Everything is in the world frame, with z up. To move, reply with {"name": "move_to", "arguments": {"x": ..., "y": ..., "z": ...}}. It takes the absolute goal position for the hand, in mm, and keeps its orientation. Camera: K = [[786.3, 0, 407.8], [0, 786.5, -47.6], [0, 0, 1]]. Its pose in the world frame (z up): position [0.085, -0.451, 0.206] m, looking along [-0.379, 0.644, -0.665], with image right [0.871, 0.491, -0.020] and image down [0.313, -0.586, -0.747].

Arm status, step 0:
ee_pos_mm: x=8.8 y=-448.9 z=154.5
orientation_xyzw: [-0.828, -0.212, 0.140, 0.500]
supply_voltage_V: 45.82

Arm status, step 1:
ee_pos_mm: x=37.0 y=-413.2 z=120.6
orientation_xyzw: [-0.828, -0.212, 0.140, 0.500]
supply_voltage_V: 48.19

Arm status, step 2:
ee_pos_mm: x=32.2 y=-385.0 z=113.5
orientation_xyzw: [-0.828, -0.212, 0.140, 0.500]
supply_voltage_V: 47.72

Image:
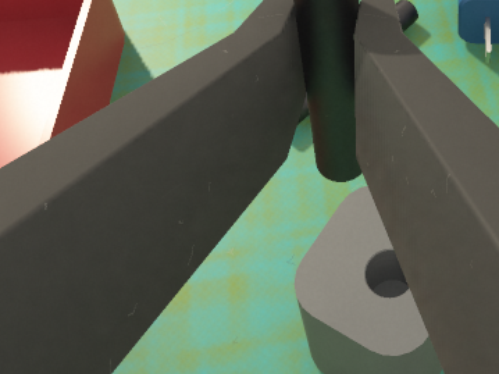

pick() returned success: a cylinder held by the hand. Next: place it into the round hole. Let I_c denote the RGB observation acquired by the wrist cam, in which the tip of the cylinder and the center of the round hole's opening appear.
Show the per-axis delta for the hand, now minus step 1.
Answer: x=-4.8 y=28.2 z=-7.1
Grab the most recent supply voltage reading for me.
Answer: 47.72 V
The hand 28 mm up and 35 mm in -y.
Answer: {"name": "move_to", "arguments": {"x": 32.2, "y": -420.0, "z": 141.5}}
